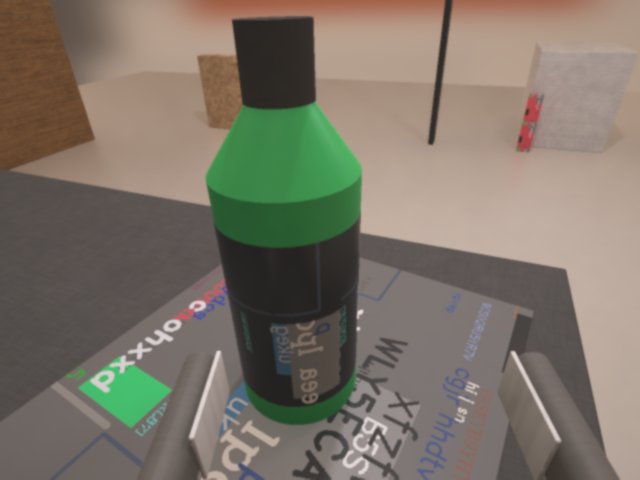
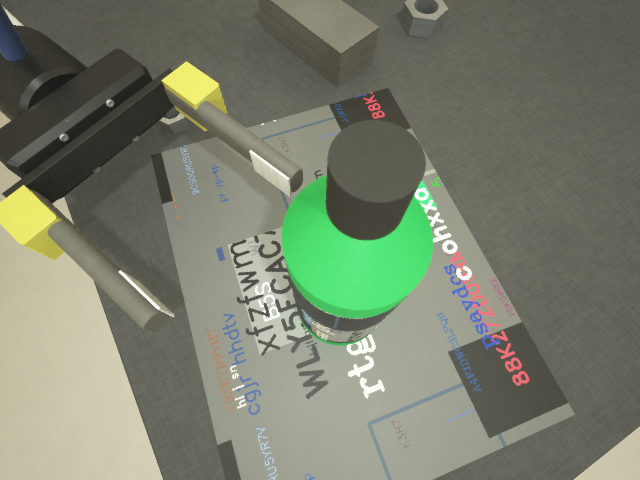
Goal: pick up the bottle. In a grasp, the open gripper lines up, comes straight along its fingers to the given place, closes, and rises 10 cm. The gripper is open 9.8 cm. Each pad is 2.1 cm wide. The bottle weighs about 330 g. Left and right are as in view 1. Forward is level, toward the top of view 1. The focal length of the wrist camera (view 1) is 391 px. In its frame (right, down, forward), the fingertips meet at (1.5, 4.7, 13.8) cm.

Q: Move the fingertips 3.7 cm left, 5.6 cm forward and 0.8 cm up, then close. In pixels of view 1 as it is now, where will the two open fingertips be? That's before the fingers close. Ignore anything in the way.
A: (168, 265) and (377, 264)

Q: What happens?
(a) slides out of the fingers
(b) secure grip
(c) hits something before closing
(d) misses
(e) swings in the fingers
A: b
